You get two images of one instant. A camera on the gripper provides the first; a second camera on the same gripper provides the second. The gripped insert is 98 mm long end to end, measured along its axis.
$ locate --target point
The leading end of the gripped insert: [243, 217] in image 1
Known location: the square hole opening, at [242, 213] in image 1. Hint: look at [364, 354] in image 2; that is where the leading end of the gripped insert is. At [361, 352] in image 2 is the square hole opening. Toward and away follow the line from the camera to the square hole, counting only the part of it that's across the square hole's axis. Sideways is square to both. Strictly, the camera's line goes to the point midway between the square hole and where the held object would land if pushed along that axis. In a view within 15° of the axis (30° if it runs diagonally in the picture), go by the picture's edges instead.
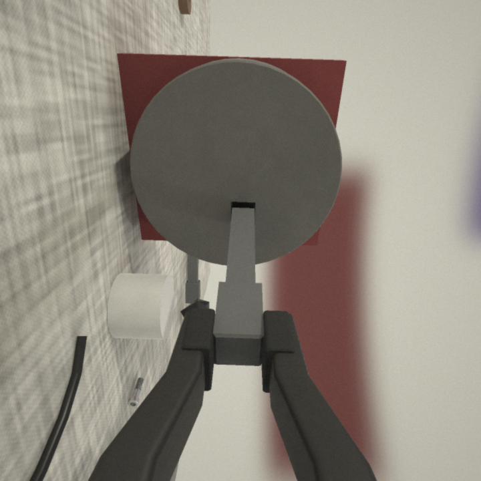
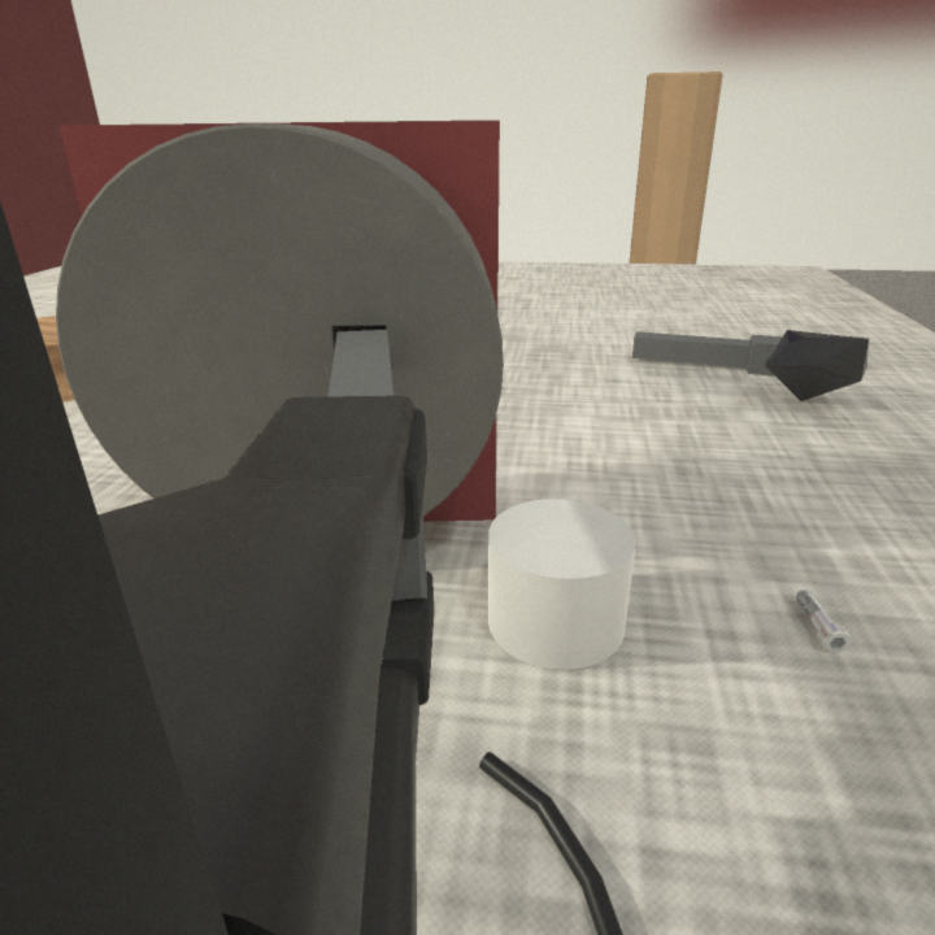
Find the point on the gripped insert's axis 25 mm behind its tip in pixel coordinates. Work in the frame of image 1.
[242, 241]
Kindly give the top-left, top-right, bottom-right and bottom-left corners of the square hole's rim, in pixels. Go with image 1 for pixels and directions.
[230, 201], [255, 202], [254, 224], [230, 223]
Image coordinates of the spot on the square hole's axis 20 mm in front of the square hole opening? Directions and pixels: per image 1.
[242, 228]
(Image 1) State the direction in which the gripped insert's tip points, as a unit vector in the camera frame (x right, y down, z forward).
[0.03, -0.58, 0.81]
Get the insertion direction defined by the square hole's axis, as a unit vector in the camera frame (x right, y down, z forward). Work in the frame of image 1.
[0.02, -0.49, 0.87]
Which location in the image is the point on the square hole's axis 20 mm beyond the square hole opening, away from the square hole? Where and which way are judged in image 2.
[351, 375]
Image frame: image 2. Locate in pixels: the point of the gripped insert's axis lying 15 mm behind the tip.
[364, 372]
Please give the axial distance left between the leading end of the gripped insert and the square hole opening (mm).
3.2
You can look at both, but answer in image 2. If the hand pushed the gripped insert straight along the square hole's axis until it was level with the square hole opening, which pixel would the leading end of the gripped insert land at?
[365, 351]
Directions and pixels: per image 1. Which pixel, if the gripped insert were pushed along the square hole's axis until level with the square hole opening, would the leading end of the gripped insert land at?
[243, 215]
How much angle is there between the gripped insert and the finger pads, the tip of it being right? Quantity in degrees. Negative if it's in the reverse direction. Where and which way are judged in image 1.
0
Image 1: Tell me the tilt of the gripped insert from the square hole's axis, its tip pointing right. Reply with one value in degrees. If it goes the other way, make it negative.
0
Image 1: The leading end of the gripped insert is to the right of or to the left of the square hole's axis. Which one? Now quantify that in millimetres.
0.3 mm right
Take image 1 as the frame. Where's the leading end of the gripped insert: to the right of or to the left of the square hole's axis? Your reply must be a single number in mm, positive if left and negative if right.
-0.3
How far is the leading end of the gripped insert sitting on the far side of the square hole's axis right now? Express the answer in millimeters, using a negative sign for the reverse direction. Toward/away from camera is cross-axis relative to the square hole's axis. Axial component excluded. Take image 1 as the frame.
1.3
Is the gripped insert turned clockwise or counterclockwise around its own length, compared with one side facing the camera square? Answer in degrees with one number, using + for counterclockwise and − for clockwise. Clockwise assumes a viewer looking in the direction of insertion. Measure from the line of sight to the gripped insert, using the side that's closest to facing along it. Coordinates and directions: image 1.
0
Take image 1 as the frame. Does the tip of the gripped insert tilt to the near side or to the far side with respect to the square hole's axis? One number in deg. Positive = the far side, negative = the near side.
-6
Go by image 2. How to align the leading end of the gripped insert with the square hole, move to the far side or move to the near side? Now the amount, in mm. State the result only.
0.8 mm to the far side
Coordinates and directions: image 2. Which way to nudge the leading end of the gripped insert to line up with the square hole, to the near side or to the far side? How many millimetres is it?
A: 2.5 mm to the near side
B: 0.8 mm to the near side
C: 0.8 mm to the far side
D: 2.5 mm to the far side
C
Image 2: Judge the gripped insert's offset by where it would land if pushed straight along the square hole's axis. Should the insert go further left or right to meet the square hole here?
left
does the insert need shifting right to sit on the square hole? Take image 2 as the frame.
no
